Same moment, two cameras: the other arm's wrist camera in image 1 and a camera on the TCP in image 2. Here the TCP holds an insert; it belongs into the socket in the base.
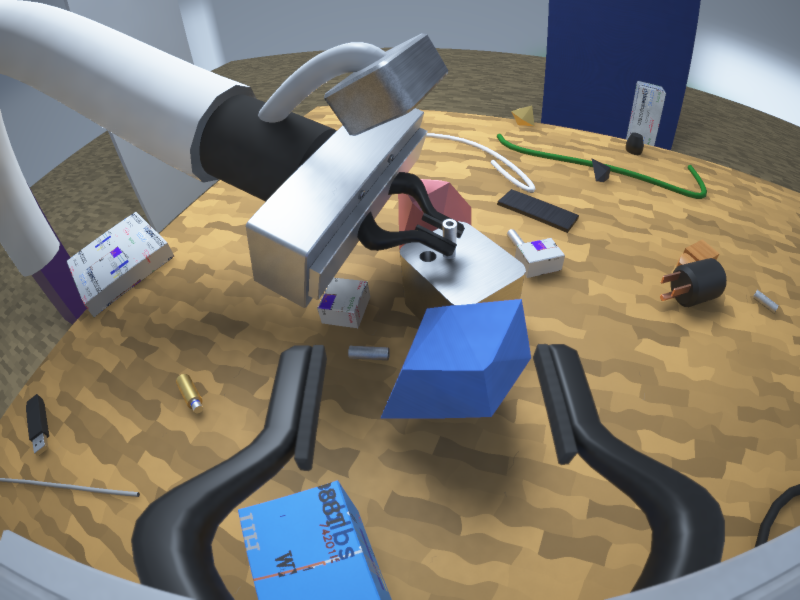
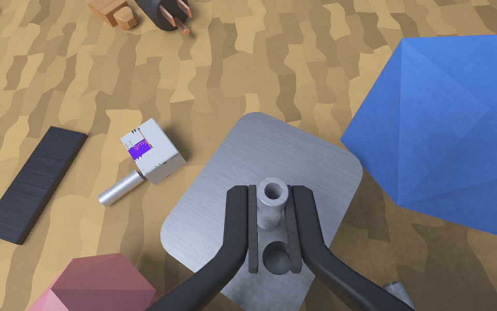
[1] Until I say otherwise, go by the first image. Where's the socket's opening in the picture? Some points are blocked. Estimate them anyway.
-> (427, 256)

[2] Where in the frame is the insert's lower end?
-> (449, 253)

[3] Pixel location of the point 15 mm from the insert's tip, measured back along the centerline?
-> (449, 234)

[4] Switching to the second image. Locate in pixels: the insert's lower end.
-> (267, 217)

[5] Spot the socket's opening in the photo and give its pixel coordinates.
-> (278, 257)

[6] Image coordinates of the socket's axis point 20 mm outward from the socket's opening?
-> (278, 249)

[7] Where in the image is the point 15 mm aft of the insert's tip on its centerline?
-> (270, 201)

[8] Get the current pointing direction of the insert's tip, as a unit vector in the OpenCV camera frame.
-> [0.00, 0.49, 0.87]

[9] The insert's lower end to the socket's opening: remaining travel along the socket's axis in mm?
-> 3.0 mm

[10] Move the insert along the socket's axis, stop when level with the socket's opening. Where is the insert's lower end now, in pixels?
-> (267, 219)

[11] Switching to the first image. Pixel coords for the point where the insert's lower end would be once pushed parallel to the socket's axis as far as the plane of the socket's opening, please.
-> (449, 257)

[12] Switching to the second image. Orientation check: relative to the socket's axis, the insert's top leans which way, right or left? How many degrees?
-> right, 6°

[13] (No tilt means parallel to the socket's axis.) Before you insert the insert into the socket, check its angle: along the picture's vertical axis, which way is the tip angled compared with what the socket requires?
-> Down

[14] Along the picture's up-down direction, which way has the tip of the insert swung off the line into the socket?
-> Downward

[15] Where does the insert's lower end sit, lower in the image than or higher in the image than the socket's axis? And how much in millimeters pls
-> higher, 11.7 mm

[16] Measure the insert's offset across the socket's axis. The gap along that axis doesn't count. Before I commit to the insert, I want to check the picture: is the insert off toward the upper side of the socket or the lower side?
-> It's off toward the upper side in the picture.

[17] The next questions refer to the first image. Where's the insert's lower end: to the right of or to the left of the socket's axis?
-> right

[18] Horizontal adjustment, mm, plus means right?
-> -12.0 mm
